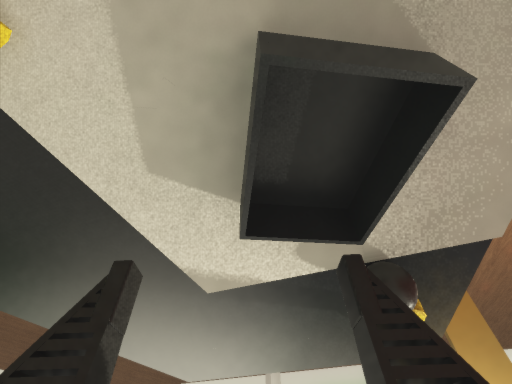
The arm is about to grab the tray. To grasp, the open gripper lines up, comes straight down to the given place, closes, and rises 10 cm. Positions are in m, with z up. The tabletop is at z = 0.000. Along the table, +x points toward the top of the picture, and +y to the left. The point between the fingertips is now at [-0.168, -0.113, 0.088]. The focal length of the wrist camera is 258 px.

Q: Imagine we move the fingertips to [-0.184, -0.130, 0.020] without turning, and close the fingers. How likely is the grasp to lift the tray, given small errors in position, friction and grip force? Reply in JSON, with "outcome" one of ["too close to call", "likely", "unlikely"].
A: {"outcome": "likely"}

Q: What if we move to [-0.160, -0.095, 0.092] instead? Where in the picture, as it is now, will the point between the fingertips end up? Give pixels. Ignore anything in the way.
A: [193, 264]

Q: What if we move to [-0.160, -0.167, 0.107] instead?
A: [380, 296]
